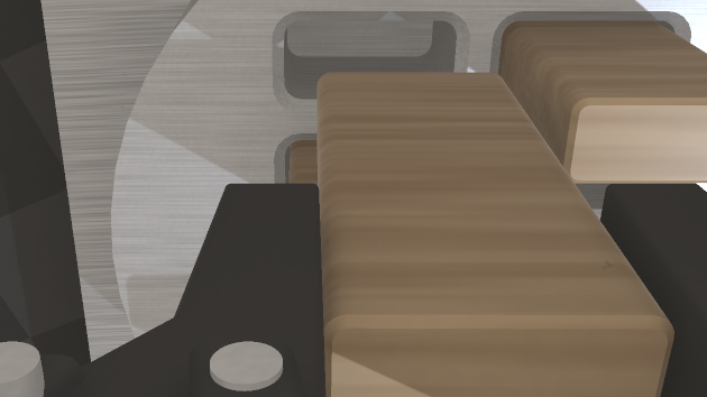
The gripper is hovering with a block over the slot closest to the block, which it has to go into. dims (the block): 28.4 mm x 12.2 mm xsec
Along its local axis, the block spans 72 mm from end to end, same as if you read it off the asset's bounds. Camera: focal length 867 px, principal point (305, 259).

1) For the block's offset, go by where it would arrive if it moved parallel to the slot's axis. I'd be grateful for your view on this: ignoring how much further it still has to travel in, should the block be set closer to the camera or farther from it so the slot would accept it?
closer
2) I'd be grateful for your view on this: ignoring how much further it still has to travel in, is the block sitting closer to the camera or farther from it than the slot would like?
farther
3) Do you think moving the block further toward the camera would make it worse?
No
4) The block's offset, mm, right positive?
4 mm
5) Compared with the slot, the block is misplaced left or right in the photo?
Right
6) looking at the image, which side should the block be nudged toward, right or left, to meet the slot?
left
